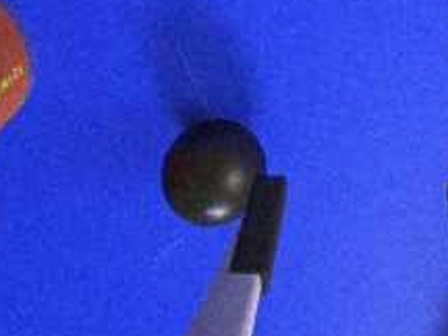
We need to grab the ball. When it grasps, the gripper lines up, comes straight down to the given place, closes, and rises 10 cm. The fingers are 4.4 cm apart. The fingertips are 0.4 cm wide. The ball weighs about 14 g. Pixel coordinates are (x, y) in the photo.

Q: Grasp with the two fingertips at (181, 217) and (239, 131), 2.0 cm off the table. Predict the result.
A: It's held firmly, and lifts cleanly.
